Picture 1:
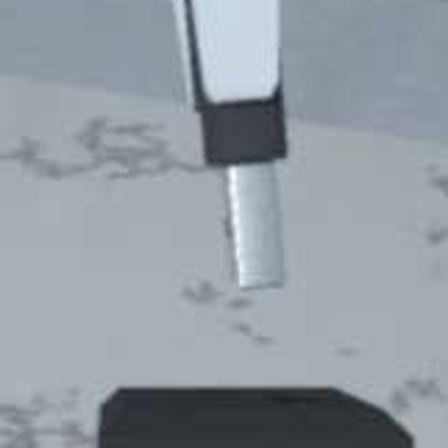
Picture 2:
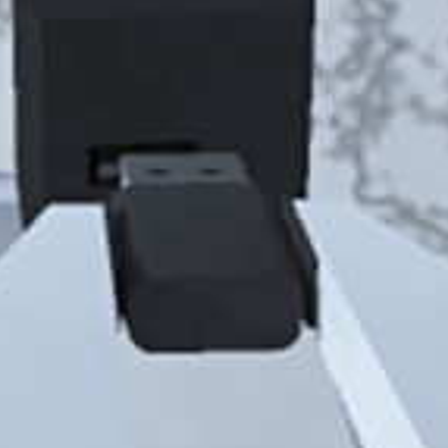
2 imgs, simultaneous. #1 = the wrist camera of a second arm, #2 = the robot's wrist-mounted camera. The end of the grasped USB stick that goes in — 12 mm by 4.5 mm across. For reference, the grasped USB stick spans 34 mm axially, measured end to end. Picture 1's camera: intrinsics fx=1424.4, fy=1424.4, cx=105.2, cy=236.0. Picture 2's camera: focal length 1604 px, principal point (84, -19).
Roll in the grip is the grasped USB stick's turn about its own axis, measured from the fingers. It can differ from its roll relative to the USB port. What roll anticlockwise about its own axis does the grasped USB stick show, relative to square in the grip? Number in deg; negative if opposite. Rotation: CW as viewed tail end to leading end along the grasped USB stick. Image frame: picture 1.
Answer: 0

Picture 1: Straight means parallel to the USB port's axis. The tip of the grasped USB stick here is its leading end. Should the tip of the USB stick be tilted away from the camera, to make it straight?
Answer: No

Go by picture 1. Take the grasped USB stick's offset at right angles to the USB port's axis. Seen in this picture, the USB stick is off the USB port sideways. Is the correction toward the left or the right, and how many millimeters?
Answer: Toward the right, 4 mm

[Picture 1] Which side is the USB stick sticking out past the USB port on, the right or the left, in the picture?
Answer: left

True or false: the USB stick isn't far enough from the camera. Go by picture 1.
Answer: False

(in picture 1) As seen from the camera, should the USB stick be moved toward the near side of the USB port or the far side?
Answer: near

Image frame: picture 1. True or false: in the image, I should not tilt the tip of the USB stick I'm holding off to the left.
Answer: False

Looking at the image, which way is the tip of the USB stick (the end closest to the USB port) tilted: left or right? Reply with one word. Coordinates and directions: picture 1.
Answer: right

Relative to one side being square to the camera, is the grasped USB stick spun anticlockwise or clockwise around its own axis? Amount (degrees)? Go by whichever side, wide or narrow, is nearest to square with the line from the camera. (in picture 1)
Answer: Anticlockwise, 6 deg
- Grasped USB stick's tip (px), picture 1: (255, 283)
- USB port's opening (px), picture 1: (297, 398)
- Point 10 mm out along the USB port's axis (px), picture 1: (296, 296)
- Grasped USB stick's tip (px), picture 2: (180, 174)
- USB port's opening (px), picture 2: (145, 164)
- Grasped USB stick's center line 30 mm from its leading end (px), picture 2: (210, 293)
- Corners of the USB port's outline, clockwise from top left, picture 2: (87, 145), (202, 140), (201, 183), (87, 188)
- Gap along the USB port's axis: 11 mm
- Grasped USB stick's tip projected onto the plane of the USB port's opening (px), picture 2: (163, 131)
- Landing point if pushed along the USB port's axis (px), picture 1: (256, 397)

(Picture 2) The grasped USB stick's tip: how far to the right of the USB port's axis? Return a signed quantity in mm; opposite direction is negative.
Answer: 3

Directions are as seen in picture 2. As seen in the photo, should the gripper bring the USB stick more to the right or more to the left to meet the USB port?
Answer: It should bring it more to the left.

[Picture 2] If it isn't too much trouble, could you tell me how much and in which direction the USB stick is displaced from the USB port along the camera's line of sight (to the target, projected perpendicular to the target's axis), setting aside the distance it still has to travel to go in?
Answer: 3 mm toward the camera
